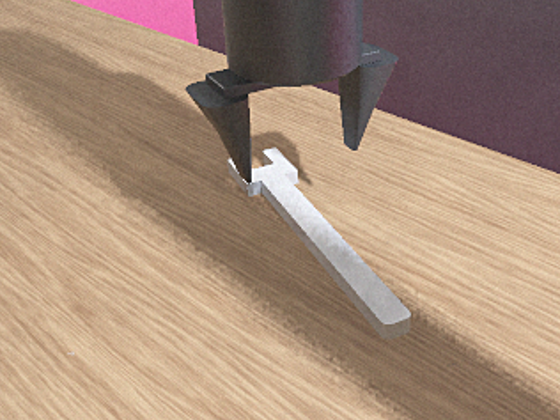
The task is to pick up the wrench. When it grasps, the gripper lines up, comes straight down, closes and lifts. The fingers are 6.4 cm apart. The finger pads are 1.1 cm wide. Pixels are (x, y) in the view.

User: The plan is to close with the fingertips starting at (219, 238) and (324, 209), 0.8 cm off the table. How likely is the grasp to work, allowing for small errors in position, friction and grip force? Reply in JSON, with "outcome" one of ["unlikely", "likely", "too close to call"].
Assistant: {"outcome": "too close to call"}
